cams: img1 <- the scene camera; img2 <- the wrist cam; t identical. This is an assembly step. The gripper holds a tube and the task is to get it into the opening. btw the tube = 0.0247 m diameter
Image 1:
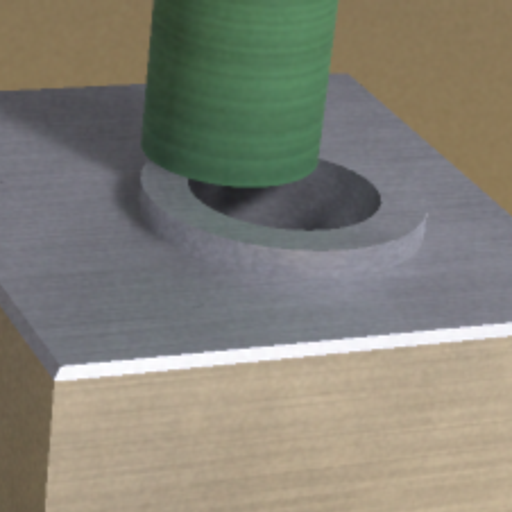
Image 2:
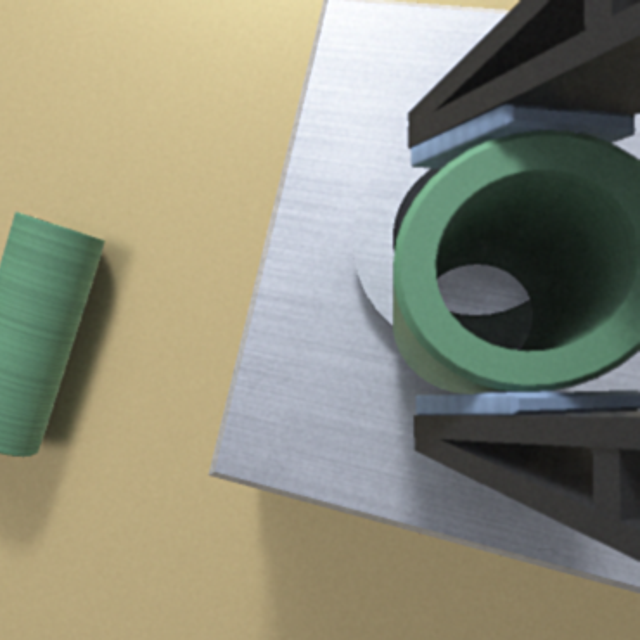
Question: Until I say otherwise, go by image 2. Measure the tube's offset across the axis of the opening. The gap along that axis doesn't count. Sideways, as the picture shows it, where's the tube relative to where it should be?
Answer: Too far left
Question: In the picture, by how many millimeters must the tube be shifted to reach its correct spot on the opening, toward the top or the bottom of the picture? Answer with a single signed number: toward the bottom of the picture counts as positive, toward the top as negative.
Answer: -13.6 mm
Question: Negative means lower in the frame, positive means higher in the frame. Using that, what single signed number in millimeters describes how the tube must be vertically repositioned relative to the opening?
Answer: +13.6 mm
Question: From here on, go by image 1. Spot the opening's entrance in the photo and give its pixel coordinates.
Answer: [284, 189]
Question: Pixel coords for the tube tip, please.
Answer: [229, 151]
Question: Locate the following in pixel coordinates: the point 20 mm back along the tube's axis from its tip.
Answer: [244, 12]
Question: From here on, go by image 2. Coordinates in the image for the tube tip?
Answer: [473, 317]
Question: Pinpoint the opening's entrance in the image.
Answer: [479, 232]
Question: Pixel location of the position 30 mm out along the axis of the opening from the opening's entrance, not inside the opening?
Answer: [502, 189]
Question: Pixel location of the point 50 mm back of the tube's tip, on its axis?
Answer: [517, 276]
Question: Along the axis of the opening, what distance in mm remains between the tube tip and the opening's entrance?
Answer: 0.1 mm
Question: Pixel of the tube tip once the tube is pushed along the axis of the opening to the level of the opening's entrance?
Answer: [473, 317]
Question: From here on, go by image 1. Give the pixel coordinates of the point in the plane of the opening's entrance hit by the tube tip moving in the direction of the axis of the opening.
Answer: [229, 152]
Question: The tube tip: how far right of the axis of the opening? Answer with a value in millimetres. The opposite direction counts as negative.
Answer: -8.1
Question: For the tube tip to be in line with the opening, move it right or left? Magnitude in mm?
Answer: Right, 8.1 mm
